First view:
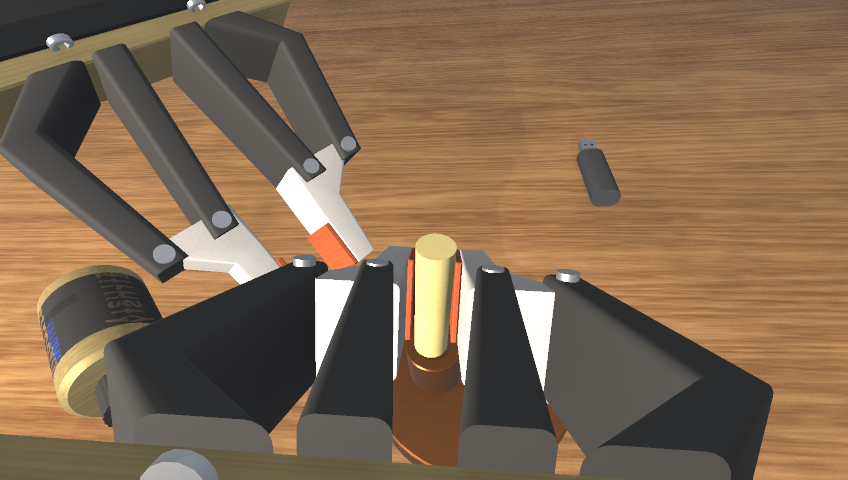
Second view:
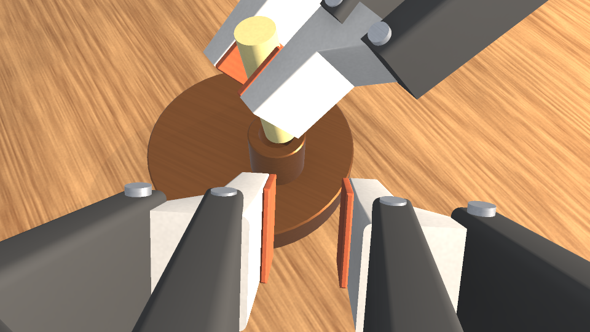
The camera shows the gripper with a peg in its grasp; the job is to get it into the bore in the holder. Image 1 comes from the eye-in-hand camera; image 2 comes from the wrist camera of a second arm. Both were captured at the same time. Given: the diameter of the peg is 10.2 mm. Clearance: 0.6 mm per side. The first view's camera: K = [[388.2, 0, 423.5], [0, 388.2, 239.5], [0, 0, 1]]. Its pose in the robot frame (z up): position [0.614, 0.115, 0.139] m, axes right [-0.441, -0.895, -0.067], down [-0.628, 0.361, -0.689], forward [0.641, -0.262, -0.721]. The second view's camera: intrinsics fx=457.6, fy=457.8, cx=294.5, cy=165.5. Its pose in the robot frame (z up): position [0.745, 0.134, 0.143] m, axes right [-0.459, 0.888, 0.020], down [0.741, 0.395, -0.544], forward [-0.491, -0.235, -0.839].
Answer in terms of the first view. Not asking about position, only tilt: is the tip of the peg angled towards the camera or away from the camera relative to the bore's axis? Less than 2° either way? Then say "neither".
towards

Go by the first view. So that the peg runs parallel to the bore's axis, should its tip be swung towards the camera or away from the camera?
away

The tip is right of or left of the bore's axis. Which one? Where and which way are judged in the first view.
left

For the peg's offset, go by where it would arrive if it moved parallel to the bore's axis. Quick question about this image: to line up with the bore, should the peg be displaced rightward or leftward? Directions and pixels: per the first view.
It should be displaced rightward.

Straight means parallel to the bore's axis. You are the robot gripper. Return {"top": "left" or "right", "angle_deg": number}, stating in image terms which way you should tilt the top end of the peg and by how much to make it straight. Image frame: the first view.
{"top": "left", "angle_deg": 6}

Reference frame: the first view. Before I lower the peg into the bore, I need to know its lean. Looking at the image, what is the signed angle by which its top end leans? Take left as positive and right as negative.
-6°
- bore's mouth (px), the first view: (434, 343)
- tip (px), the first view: (430, 343)
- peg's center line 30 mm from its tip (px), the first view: (434, 273)
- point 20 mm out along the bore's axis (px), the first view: (430, 307)
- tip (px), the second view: (281, 129)
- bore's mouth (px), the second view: (276, 133)
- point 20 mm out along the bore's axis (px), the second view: (275, 89)
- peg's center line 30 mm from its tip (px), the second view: (262, 59)
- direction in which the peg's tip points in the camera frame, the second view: [0.13, 0.54, 0.83]
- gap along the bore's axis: 2 mm
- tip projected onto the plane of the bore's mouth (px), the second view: (281, 133)
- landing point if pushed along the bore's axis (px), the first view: (431, 346)
